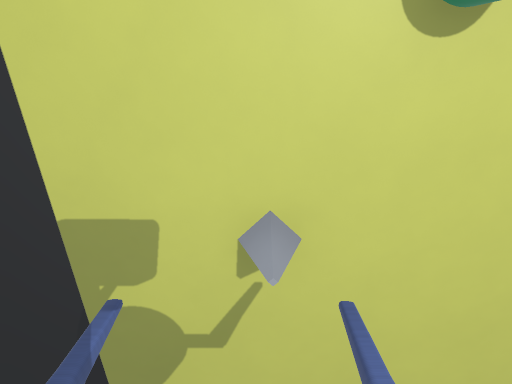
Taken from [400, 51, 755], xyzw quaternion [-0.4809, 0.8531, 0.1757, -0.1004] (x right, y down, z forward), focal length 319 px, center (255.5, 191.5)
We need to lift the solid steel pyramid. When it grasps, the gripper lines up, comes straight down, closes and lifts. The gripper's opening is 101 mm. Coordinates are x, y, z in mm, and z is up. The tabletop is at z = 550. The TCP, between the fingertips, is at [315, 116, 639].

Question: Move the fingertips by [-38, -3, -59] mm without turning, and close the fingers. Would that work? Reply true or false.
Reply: false

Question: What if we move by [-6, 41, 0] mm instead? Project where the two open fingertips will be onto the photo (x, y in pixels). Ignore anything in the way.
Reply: [67, 343] and [270, 344]

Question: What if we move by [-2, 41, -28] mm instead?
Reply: [88, 298] and [264, 299]
